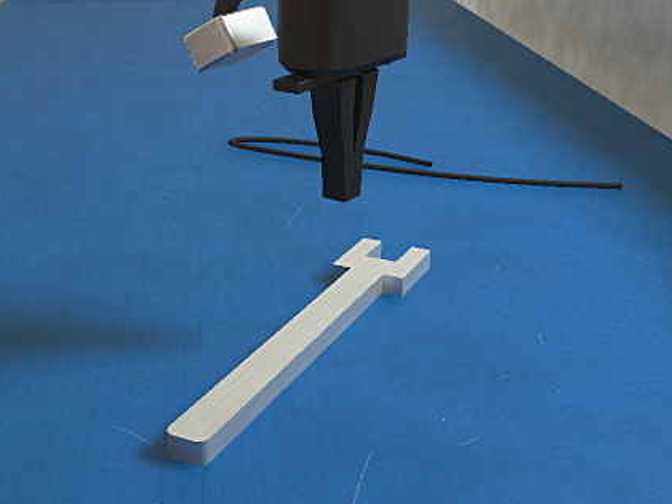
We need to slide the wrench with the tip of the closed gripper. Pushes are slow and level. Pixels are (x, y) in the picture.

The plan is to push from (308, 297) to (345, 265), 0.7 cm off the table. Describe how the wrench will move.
It slides along with almost no turn.
